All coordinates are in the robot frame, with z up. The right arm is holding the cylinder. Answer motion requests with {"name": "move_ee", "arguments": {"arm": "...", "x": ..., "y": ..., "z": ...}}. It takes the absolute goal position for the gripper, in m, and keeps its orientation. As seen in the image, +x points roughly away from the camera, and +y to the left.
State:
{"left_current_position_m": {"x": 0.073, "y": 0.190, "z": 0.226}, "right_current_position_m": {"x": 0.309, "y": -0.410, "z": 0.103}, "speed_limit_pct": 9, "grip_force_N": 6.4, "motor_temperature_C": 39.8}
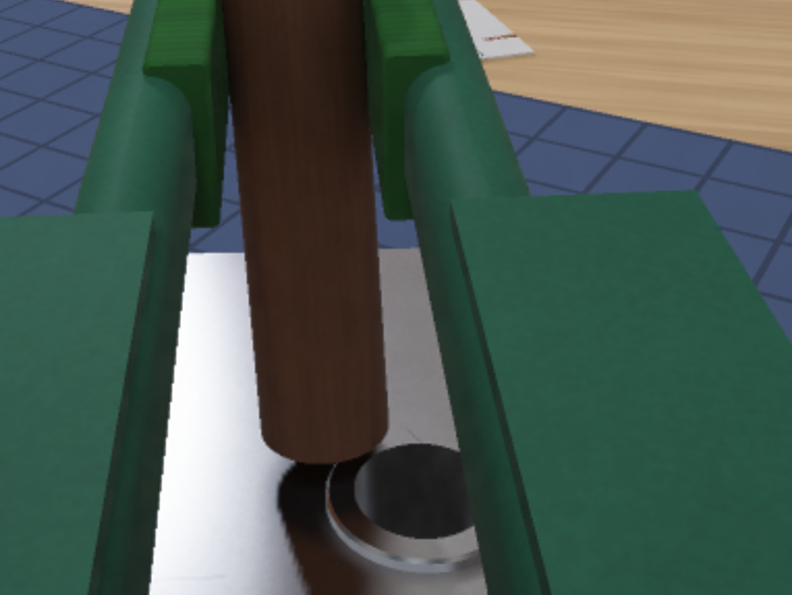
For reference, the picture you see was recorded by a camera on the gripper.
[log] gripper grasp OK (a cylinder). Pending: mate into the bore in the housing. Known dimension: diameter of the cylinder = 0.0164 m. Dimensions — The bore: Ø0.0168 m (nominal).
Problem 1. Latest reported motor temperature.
39.8 C
